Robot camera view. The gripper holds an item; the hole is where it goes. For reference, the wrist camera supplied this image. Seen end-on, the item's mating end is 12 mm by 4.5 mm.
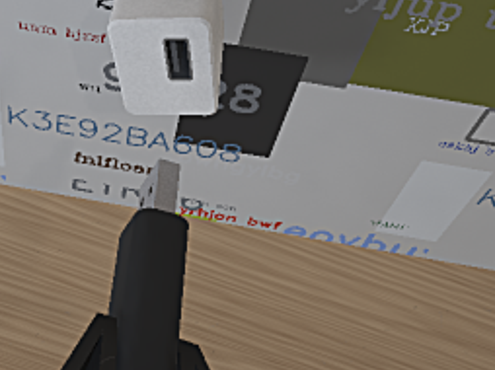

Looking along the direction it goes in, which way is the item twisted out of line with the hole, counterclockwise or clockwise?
It's twisted 26.5° clockwise out of line.

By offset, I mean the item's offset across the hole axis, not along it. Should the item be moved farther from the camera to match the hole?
Yes

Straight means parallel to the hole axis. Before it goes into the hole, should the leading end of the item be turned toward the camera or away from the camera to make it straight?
away

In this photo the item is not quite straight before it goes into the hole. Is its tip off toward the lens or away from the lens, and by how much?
Toward the lens, 5.1°
